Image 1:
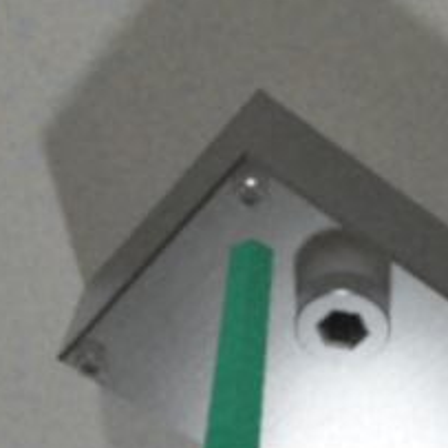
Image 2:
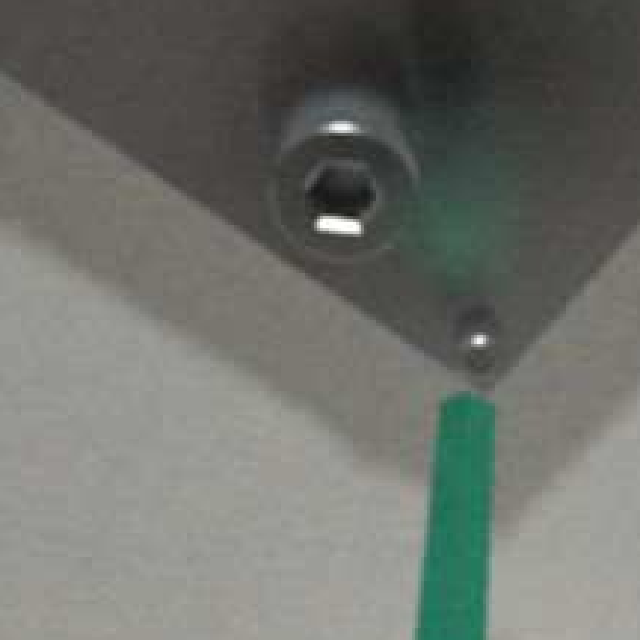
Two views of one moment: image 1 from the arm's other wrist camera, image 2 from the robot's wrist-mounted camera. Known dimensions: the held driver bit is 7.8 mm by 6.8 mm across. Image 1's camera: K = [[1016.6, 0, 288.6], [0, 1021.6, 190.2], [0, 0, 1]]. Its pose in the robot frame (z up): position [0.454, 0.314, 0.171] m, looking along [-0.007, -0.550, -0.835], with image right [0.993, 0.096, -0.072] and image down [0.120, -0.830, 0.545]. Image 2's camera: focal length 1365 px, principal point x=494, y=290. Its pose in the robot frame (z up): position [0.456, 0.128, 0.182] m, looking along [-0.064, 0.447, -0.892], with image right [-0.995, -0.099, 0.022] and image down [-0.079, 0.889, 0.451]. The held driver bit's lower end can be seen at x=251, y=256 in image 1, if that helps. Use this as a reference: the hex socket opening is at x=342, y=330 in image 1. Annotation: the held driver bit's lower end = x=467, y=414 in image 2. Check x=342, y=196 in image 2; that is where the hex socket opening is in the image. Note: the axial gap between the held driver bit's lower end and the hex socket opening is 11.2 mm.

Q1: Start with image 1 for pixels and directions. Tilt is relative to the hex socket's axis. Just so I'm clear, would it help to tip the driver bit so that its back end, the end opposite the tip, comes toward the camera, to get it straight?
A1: No
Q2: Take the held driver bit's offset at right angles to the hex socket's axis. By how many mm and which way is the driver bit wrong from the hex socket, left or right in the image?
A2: 16.5 mm left
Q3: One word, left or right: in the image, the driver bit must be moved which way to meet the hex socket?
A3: right
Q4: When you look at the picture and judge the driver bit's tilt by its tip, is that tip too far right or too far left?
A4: The tip is too far left.
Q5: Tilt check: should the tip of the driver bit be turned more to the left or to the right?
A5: right
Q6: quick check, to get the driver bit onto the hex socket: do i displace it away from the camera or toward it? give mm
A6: away from the camera, 22.9 mm
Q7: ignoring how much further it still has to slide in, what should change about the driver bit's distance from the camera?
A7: make it farther
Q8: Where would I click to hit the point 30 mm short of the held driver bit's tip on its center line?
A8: x=239, y=381
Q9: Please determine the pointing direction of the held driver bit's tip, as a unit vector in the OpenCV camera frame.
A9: [0.03, -0.50, 0.87]
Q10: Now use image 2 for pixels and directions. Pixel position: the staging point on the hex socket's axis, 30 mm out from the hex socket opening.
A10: x=318, y=312
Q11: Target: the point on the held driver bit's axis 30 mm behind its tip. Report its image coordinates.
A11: x=454, y=585
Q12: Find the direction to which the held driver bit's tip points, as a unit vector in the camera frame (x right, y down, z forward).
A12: [0.03, -0.50, 0.87]
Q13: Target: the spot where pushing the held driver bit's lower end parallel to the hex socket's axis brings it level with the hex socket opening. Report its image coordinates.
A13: x=466, y=368
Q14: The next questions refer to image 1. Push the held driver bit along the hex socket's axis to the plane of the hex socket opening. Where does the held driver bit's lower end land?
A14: x=258, y=216
